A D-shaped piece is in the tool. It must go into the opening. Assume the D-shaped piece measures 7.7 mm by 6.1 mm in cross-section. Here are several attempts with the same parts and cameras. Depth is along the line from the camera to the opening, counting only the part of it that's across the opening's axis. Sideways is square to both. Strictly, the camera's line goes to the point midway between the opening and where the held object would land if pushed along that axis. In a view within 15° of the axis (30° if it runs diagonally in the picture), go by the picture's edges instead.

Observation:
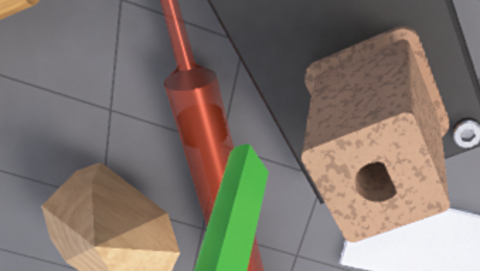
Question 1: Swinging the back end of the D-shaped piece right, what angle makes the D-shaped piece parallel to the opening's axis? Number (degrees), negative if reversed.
0
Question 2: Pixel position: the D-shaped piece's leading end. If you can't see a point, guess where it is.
(249, 161)

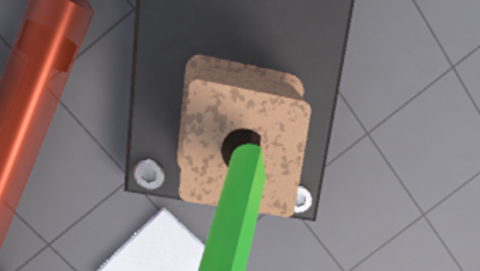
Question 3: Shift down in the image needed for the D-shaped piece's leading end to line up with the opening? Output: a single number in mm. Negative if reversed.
-1
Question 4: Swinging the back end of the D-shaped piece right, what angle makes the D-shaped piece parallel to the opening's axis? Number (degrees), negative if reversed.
11
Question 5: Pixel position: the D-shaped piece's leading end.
(252, 161)

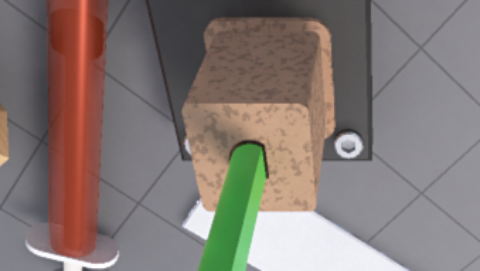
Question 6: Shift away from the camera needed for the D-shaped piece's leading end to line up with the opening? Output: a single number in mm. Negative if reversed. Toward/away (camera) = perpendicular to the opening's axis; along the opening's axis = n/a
0
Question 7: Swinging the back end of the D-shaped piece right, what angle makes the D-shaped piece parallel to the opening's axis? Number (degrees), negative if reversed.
0
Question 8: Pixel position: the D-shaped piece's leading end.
(252, 161)

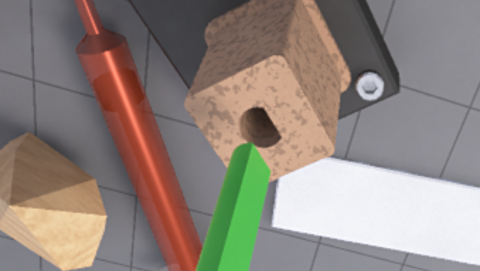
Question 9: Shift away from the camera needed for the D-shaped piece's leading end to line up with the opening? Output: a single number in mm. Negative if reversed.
0
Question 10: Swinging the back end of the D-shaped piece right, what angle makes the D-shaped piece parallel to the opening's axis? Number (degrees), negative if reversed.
0
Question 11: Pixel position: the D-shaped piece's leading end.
(252, 160)

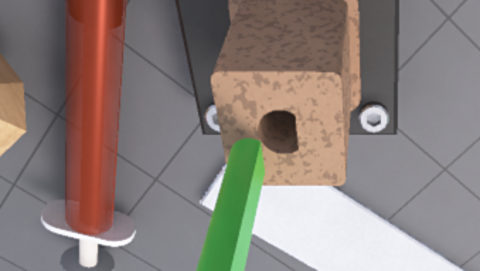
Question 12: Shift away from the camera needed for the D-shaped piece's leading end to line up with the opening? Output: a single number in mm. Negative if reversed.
-6
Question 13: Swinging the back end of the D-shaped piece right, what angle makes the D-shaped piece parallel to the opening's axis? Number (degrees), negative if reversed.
0
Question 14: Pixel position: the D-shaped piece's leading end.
(251, 155)

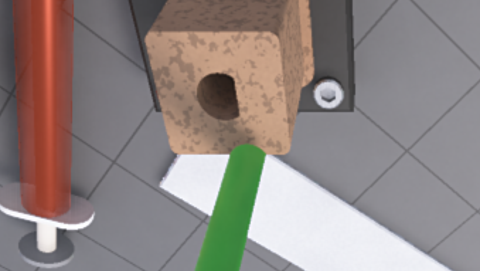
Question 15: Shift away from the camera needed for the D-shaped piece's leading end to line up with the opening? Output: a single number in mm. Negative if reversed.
-9
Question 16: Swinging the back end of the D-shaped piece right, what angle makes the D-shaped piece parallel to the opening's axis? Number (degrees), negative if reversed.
0
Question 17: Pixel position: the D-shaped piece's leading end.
(249, 161)
